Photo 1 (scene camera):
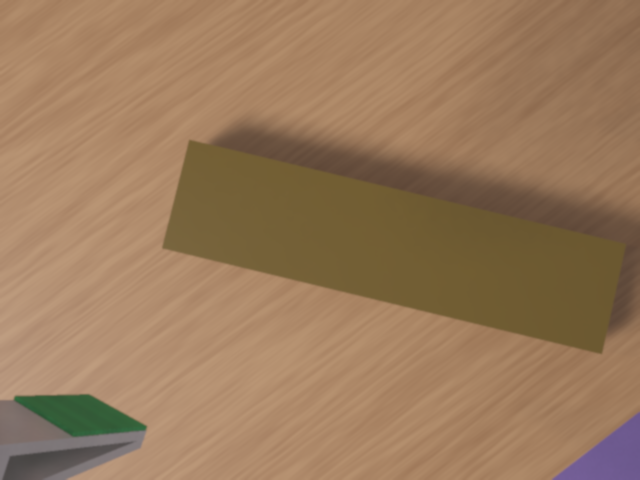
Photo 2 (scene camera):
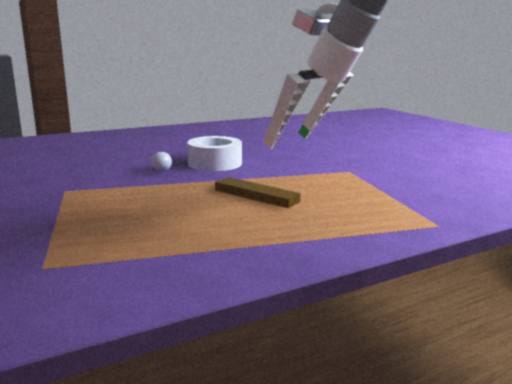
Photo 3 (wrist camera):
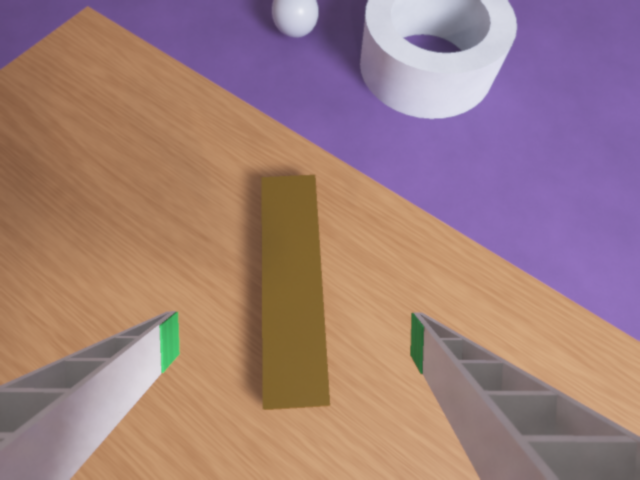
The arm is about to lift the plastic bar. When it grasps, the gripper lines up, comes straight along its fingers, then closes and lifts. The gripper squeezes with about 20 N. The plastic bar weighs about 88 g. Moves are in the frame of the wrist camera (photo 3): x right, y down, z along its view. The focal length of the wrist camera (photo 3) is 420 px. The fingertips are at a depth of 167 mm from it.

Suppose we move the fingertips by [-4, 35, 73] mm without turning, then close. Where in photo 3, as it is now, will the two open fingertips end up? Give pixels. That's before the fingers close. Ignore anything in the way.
[215, 365] and [375, 366]

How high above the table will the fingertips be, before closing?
25 mm

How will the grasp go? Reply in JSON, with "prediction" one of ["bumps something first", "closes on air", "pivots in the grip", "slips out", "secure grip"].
{"prediction": "closes on air"}

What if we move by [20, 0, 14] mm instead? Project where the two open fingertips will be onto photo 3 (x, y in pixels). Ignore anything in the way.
[237, 325] and [450, 326]

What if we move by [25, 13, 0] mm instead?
[242, 365] and [474, 367]

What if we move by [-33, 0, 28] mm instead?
[129, 319] and [327, 320]

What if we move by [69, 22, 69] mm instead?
[342, 345] and [506, 346]

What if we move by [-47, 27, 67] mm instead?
[135, 354] and [300, 355]

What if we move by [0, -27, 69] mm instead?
[220, 257] and [383, 258]

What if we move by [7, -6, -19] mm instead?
[182, 326] and [442, 327]
